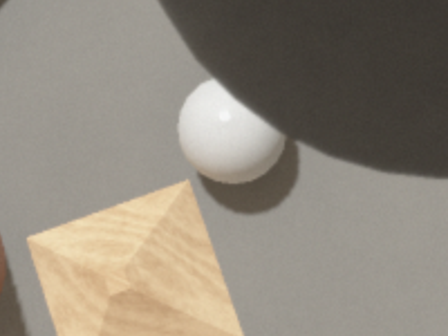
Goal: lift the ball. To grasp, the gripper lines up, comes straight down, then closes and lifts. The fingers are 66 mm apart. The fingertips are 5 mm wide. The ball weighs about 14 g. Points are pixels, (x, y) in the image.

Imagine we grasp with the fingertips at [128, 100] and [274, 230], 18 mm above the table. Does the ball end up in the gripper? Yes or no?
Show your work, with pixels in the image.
Way in: clear.
The fingers overlap it by 11 mm from their tips.
They meet a corner or a slope.
That's too steep for friction to hold.
Answer: No
